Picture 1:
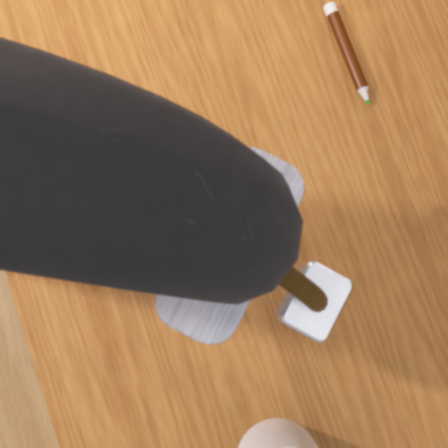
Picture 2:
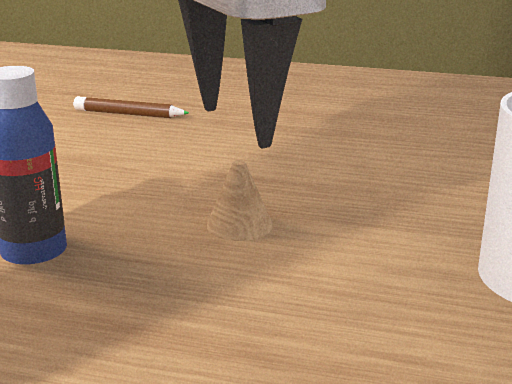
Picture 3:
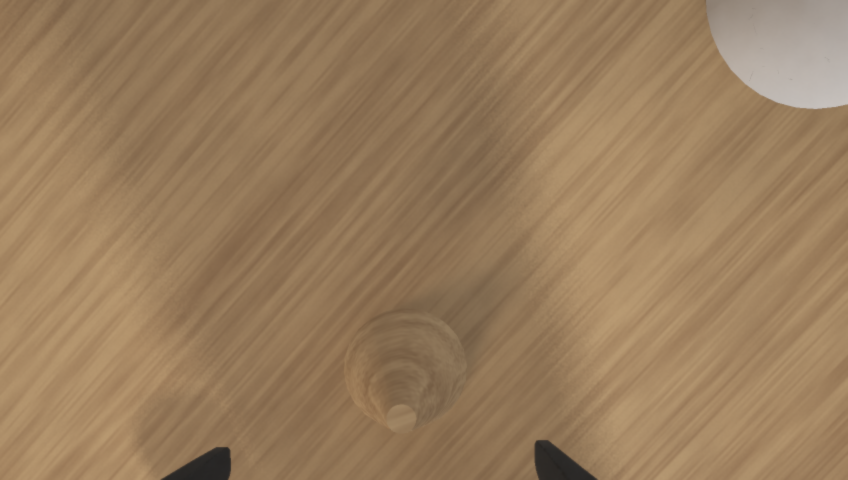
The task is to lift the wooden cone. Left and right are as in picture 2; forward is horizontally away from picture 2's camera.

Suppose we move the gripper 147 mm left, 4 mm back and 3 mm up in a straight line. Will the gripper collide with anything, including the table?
Yes.
